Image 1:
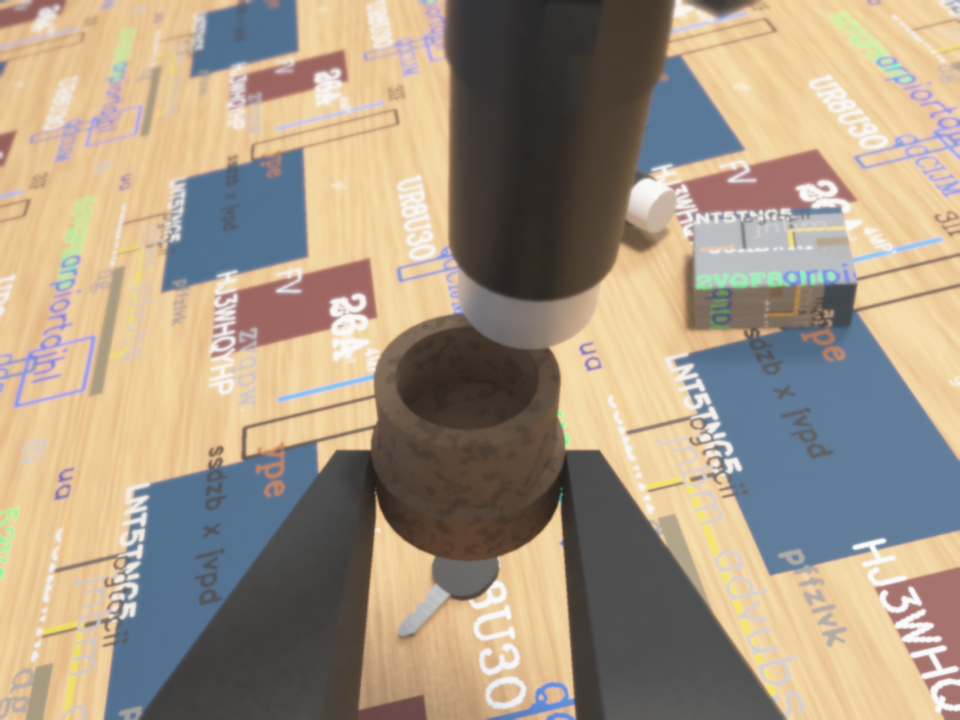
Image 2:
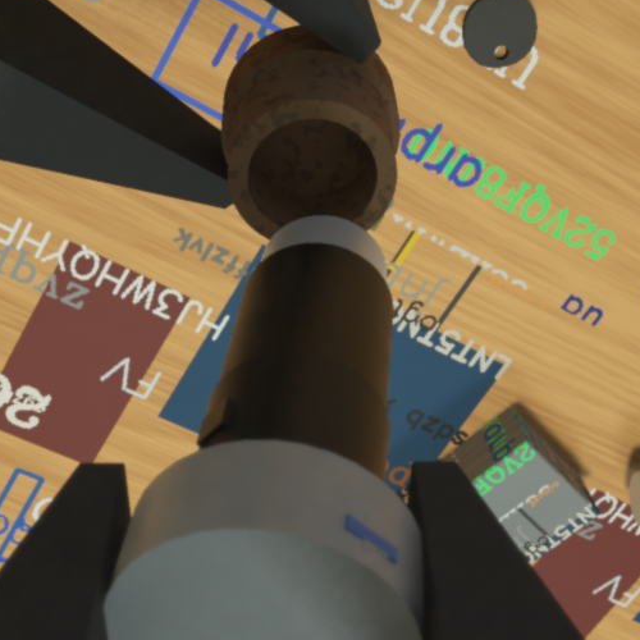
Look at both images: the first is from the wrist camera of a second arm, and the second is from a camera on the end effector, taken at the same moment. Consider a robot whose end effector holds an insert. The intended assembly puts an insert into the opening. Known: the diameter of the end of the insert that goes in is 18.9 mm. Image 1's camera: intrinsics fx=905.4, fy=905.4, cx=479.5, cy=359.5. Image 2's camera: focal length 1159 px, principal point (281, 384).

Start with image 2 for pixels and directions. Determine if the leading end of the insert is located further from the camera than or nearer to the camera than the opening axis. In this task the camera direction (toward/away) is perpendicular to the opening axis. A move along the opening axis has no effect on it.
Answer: further
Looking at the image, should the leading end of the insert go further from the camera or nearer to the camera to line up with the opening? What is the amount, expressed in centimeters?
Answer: nearer, 1.22 cm
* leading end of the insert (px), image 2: (324, 268)
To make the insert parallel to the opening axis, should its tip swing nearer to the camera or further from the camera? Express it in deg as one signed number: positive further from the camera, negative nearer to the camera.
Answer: -4
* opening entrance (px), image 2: (312, 178)
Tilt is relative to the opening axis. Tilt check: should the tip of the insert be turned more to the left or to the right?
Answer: left
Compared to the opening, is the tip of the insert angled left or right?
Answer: Right.
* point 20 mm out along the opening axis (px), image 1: (465, 256)
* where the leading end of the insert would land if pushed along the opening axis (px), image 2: (323, 247)
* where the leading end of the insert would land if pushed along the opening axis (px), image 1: (525, 328)
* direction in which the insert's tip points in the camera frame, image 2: [0.12, -0.59, 0.80]
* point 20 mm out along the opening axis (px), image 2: (315, 253)
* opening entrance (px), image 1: (467, 375)
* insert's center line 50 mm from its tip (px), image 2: (286, 489)
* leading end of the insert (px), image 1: (526, 297)
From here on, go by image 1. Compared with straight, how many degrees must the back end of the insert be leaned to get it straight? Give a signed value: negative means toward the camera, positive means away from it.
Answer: +7°
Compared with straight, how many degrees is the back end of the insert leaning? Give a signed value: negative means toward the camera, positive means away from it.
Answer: -7°
